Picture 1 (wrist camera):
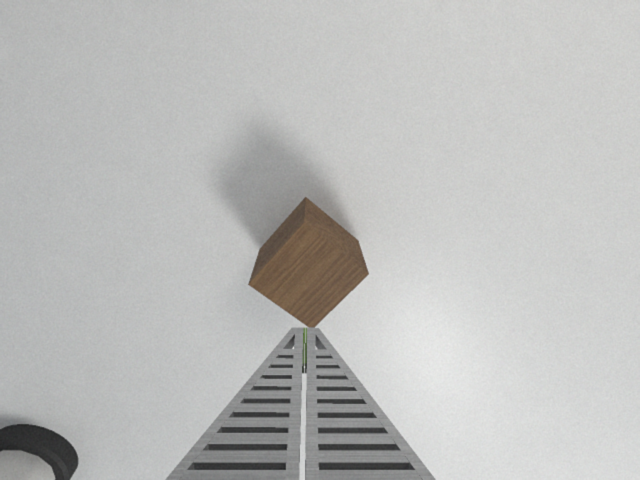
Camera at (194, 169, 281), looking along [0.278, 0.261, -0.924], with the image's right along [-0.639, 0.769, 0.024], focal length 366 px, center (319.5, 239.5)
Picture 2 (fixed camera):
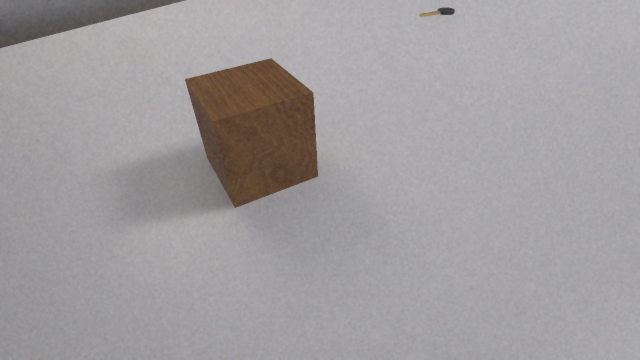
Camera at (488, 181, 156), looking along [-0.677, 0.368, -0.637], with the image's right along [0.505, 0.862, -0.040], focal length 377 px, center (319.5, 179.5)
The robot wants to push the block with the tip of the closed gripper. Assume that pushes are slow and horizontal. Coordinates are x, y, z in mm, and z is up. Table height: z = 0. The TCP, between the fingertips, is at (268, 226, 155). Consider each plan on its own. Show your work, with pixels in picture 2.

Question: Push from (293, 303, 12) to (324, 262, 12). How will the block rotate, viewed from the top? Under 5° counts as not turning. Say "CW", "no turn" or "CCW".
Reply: Center of mass: (253, 129)
Path: (337, 130) to (308, 172)
Looking along the push, its line passes 40 mm left of the center of mass.
Pushing on the left turns it clockwise.
Answer: CW

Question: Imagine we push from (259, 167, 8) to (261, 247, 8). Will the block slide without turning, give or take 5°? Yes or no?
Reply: Center of mass: (253, 129)
Path: (132, 174) to (248, 137)
Looking along the push, its line passes 27 mm left of the center of mass.
Pushing on the left turns it clockwise.
Answer: No
